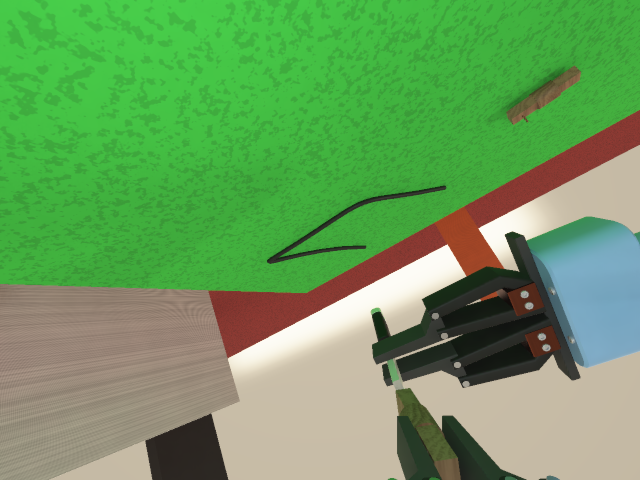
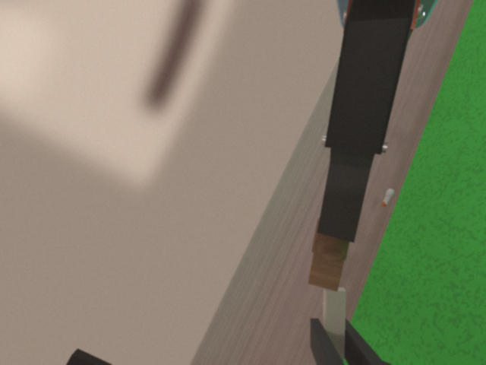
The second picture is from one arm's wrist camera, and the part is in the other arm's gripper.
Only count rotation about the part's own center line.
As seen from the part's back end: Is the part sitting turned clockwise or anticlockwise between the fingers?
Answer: Anticlockwise

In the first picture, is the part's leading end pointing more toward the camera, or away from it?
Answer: Away

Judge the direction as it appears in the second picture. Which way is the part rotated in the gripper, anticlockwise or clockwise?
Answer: Anticlockwise

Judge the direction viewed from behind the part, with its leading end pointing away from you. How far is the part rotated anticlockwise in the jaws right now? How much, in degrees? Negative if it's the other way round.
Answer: 8
